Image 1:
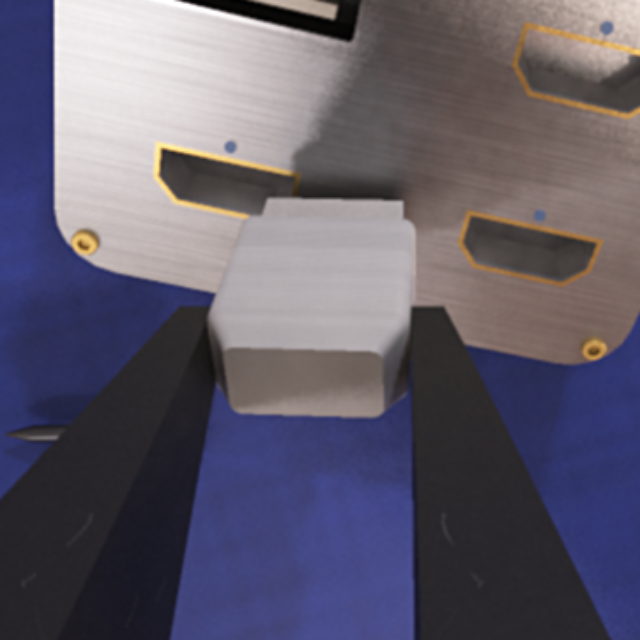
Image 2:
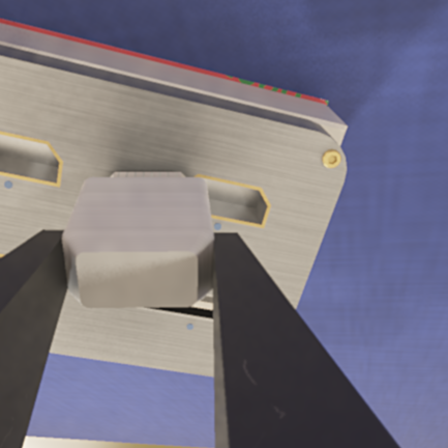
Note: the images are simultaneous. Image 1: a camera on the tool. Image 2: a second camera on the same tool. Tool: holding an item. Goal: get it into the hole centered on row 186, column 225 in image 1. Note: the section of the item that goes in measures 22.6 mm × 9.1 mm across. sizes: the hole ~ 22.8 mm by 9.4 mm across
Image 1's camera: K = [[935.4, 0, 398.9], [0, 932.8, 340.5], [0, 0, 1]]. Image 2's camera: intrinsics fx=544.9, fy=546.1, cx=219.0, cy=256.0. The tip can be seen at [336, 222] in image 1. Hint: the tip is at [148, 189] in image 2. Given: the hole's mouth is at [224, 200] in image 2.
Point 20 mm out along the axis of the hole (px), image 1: [200, 247]
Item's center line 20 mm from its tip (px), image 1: [323, 288]
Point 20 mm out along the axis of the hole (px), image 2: [231, 235]
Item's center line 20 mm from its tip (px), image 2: [144, 224]
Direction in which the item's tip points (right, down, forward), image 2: [-0.07, -0.48, 0.87]
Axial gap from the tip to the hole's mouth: 0.4 cm
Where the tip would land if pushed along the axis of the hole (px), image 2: [149, 183]
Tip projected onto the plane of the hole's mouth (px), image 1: [338, 211]
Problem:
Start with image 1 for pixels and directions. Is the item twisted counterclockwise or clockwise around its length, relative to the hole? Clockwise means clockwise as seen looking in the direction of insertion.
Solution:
Counterclockwise
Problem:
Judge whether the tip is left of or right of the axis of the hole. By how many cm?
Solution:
2.0 cm right
